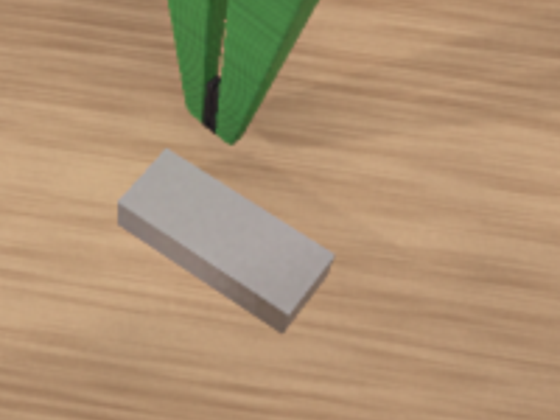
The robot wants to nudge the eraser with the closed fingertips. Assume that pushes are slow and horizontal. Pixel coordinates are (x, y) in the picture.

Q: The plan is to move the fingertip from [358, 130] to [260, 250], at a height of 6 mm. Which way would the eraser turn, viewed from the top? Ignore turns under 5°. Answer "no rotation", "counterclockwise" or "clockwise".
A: clockwise
